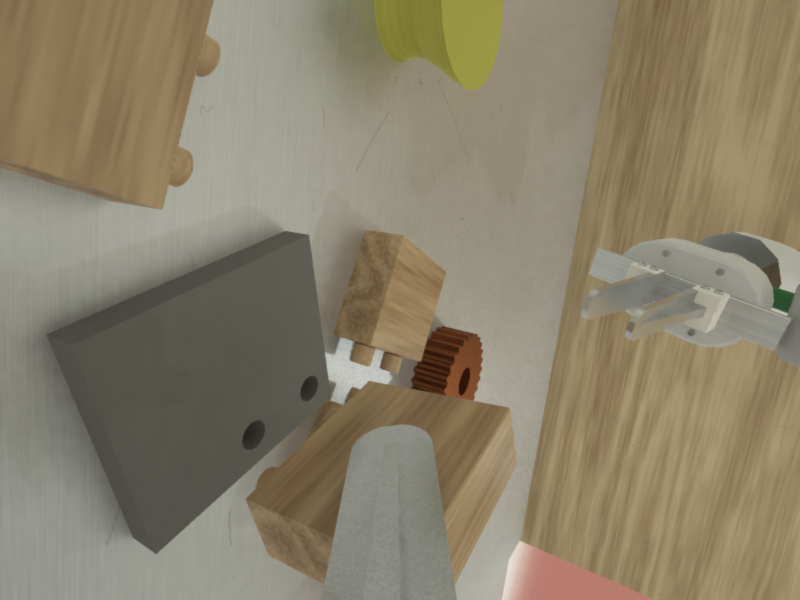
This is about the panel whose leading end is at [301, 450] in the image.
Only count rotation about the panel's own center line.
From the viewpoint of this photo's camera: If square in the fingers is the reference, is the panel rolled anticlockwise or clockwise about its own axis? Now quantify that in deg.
anticlockwise, 6°

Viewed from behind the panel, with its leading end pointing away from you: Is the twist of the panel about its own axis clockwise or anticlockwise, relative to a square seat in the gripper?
anticlockwise

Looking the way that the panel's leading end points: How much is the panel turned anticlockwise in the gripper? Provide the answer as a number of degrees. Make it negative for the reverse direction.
6

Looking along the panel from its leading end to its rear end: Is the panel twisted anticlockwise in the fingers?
no
